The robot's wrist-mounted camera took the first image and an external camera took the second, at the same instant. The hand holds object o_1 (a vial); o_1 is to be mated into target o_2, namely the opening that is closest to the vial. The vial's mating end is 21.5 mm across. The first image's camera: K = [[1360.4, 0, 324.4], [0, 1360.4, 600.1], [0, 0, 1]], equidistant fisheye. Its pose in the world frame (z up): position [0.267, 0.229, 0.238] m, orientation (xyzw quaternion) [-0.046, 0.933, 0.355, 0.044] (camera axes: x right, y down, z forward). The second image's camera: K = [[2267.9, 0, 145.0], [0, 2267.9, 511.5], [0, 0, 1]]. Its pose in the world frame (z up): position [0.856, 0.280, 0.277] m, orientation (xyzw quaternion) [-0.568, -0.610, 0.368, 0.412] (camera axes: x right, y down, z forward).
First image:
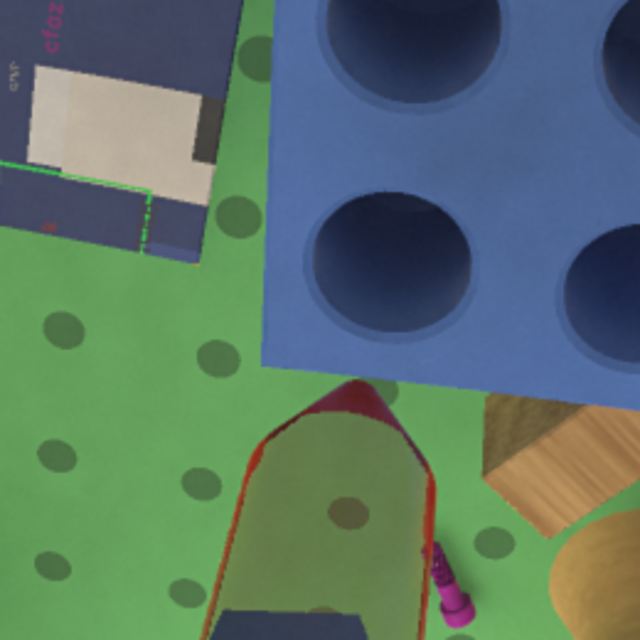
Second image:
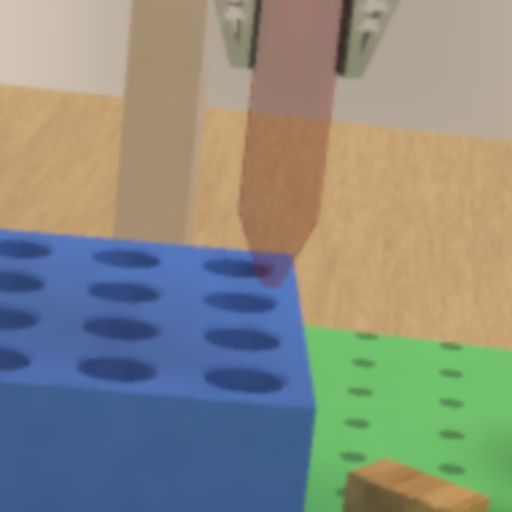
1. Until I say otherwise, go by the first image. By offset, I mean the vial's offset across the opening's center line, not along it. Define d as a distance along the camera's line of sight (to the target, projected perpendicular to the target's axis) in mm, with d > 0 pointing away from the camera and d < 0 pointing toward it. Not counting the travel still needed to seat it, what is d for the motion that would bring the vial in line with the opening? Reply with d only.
-4.1
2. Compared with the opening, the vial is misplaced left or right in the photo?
Left
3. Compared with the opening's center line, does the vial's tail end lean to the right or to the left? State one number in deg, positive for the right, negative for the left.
0
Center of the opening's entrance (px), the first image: (391, 267)
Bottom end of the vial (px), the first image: (357, 398)
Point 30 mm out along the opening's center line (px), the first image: (372, 383)
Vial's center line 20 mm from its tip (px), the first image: (339, 496)
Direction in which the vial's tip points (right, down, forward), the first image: [0.12, -0.66, 0.74]
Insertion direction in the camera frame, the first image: [0.12, -0.66, 0.74]
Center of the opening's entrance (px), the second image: (245, 377)
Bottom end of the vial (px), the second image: (270, 284)
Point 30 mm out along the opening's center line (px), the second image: (256, 272)
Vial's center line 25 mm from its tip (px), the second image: (280, 193)
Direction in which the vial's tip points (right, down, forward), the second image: [-0.09, 0.92, 0.39]
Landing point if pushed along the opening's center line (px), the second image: (259, 381)
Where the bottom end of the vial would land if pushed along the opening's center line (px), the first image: (376, 291)
